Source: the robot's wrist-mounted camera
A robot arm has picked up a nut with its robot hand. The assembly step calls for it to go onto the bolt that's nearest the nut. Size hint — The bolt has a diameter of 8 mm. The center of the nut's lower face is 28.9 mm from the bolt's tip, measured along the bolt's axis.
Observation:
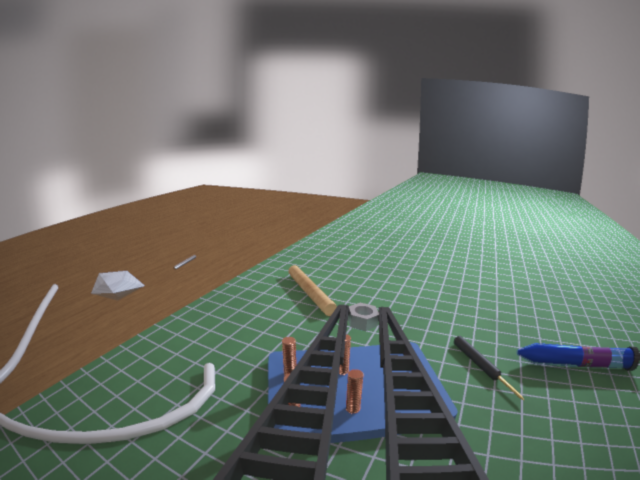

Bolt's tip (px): (355, 373)
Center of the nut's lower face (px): (362, 322)
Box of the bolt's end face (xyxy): [348, 369, 363, 378]
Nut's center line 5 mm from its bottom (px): (363, 313)
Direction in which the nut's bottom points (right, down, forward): [-0.08, 0.94, 0.33]
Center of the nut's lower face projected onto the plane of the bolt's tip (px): (358, 371)
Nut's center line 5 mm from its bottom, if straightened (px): (362, 313)
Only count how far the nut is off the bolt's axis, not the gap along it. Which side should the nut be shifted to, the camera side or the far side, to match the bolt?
The camera side, 2.2 mm.
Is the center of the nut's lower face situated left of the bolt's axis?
No
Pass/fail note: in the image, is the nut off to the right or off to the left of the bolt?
Off to the right
